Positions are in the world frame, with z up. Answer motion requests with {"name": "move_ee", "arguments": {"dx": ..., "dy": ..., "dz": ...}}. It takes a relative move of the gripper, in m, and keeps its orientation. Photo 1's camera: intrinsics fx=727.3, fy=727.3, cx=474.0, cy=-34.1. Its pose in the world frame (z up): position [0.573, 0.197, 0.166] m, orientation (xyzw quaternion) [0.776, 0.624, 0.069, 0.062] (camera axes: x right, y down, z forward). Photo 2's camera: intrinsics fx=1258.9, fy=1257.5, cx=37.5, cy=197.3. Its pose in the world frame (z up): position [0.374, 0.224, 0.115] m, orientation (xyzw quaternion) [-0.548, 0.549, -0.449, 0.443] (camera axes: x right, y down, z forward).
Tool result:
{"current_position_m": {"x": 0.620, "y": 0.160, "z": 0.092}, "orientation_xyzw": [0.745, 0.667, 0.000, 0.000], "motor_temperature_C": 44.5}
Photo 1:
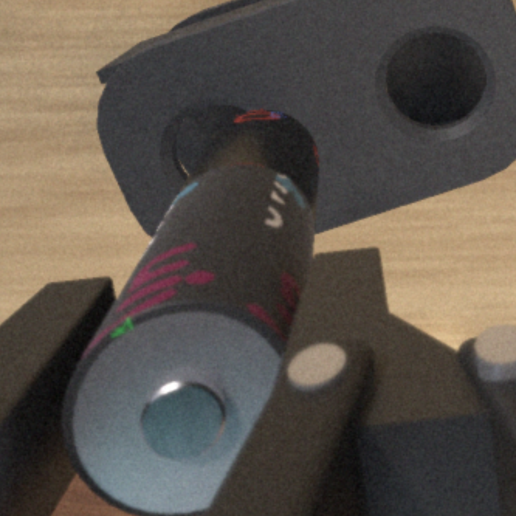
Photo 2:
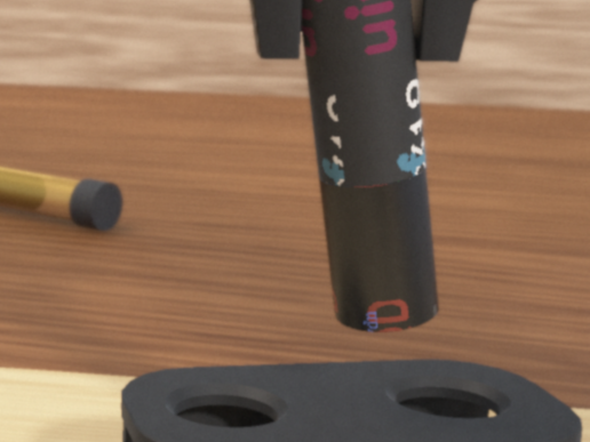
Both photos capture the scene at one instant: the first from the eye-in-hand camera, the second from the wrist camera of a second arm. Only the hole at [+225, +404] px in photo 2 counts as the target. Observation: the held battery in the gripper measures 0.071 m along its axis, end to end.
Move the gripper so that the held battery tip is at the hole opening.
{"name": "move_ee", "arguments": {"dx": -0.001, "dy": 0.033, "dz": -0.020}}
